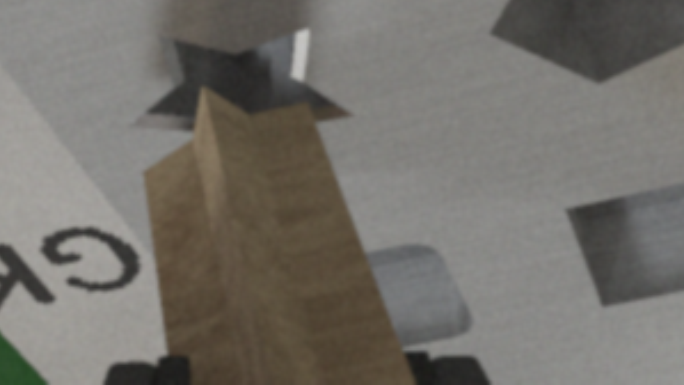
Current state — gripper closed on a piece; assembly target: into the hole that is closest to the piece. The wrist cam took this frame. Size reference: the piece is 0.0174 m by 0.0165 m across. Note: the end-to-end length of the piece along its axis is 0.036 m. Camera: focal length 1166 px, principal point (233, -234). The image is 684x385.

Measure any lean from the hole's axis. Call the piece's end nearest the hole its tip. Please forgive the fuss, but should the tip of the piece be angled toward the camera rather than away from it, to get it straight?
Yes

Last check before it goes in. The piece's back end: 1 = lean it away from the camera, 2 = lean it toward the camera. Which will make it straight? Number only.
1

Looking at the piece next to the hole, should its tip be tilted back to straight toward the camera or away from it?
Its tip should be tilted back toward the camera.

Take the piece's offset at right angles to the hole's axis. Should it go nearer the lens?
Yes

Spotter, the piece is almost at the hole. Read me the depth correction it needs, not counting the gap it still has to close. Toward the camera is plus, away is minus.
+3.7 mm

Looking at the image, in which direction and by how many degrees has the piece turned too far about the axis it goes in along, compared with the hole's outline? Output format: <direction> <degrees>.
clockwise 20.4

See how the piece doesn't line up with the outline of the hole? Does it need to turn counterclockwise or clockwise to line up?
counterclockwise

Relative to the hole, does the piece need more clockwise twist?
No.

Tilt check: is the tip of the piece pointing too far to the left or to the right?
left
